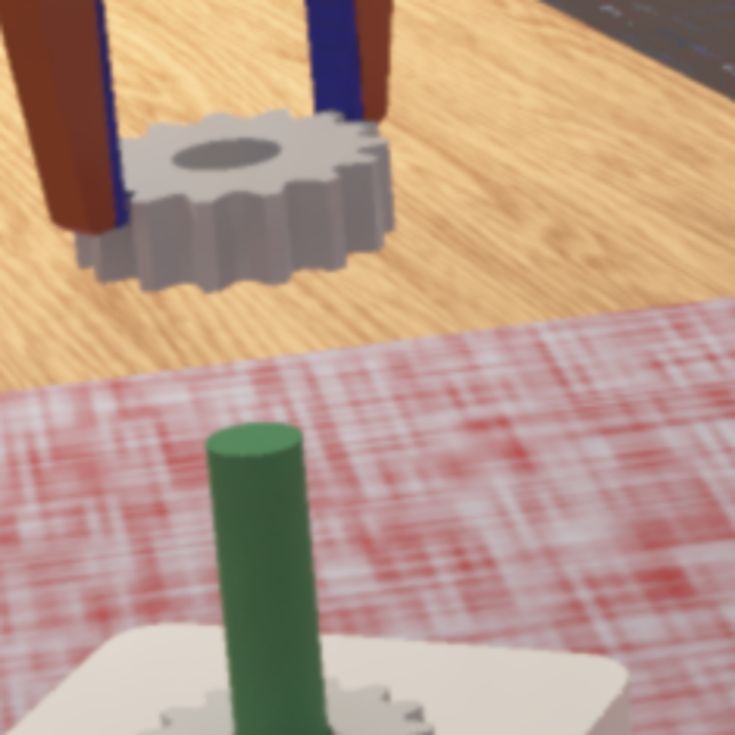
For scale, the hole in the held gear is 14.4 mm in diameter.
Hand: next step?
It's lined up and straight, so slide it straight on.
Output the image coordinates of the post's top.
(253, 438)
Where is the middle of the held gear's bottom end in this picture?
(235, 242)
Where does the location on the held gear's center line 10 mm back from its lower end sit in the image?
(228, 167)
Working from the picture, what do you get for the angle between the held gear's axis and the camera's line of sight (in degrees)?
73 degrees
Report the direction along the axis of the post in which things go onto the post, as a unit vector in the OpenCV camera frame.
[0.12, 0.90, 0.43]
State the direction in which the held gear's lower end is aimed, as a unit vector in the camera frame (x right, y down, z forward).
[0.12, 0.90, 0.43]
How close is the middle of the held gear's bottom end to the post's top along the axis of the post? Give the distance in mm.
26.9 mm
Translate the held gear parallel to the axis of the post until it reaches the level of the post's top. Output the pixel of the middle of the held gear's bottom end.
(253, 438)
